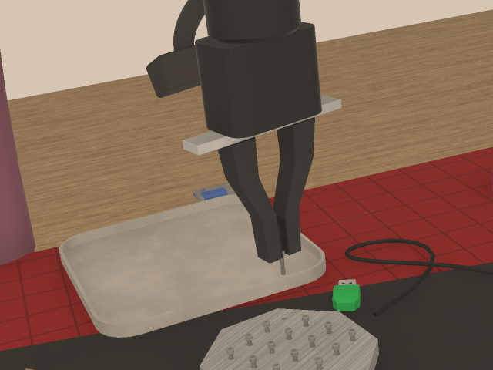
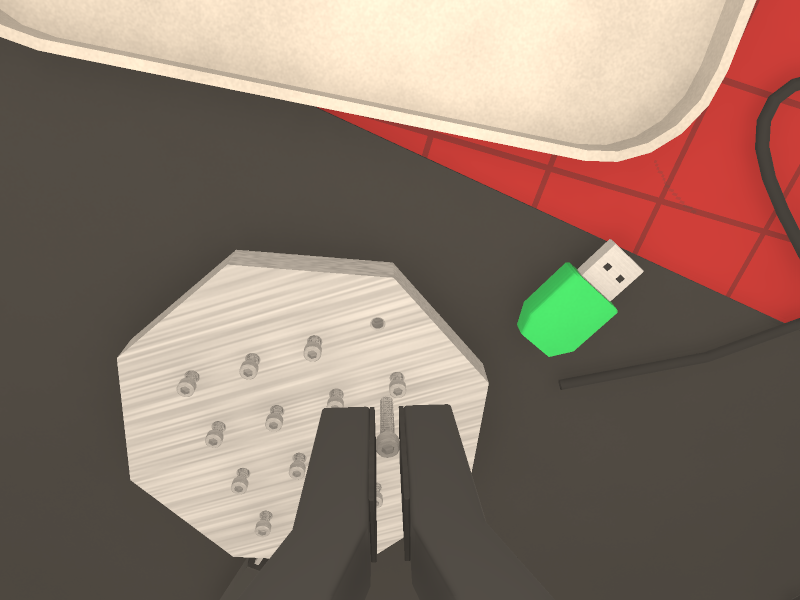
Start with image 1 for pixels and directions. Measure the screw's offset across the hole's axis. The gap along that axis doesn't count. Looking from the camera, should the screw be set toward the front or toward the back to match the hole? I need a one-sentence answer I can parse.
It should be set toward the back.
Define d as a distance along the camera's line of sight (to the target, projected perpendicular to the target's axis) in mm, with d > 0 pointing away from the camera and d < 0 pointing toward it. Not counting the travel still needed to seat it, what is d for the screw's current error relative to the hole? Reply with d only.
-1
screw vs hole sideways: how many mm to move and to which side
3 mm, left
